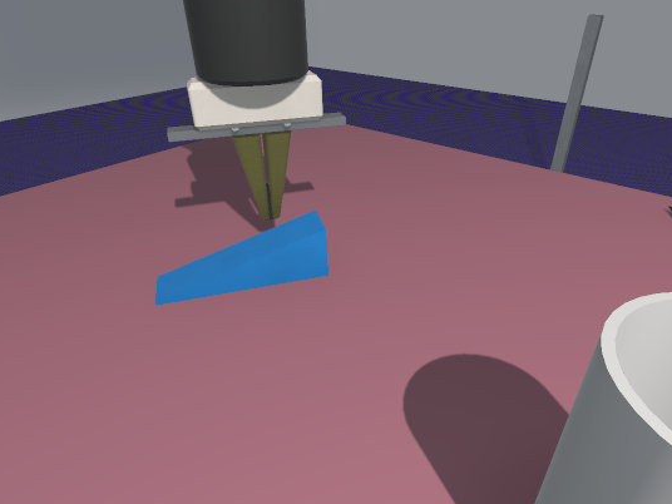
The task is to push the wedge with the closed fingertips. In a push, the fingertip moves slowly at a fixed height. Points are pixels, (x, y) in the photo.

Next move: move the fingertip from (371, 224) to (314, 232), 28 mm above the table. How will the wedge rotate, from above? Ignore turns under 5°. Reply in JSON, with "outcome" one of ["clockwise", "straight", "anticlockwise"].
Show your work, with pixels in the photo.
In the photo, it goes mostly left.
The center of mass is at (265, 259). Projected to the push's height, it's at (262, 239).
The push's line passes through the center of mass.
Pushing left, through the center of mass, slides it with almost no turn.
Answer: {"outcome": "straight"}
